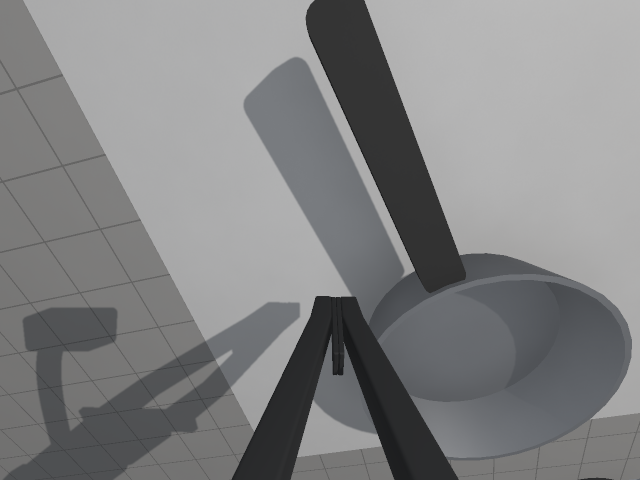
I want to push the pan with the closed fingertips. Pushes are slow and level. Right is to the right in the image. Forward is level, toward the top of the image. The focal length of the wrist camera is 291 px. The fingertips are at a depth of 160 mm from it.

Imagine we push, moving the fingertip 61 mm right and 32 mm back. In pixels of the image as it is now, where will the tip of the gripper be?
(436, 350)

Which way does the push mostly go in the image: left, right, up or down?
right

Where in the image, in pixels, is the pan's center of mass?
(464, 340)

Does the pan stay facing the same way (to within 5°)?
Yes.

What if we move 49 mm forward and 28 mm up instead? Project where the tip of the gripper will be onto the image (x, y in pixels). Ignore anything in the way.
(340, 250)

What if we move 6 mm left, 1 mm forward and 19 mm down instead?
(324, 285)
